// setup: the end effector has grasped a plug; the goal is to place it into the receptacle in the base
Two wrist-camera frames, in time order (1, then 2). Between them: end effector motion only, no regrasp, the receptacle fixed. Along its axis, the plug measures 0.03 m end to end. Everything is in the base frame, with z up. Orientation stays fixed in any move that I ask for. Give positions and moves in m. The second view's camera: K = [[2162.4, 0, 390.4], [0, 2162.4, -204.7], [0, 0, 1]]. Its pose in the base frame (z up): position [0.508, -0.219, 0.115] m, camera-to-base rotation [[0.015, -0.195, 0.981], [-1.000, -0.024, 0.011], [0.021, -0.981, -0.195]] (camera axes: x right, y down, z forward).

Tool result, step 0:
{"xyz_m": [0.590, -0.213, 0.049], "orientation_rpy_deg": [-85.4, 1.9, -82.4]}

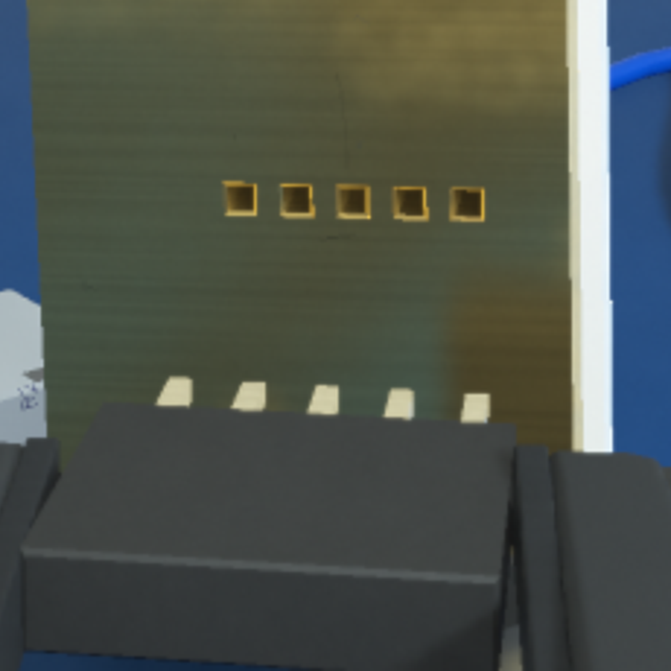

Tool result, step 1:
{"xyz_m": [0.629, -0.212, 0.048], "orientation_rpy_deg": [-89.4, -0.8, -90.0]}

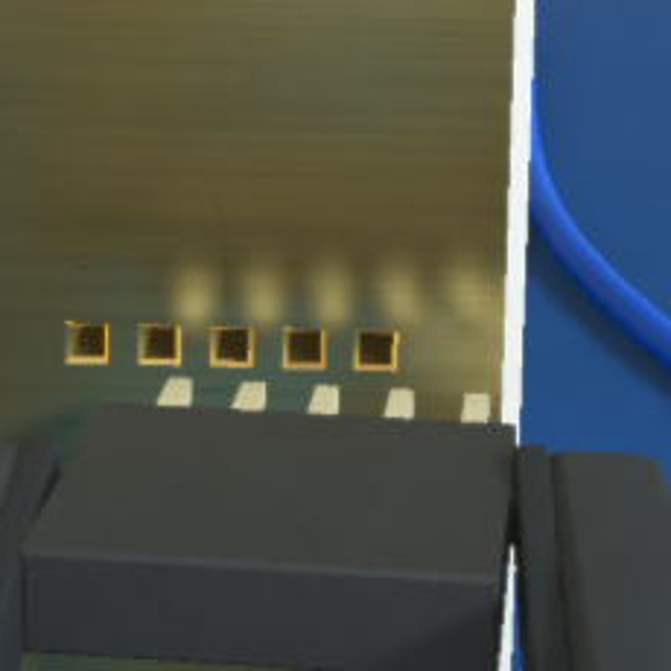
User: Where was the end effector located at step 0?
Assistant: [0.590, -0.213, 0.049]
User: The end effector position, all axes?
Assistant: [0.629, -0.212, 0.048]
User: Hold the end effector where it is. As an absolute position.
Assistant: [0.629, -0.212, 0.048]
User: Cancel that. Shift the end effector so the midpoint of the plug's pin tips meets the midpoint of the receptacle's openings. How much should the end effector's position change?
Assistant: [0.005, 0.007, 0.001]
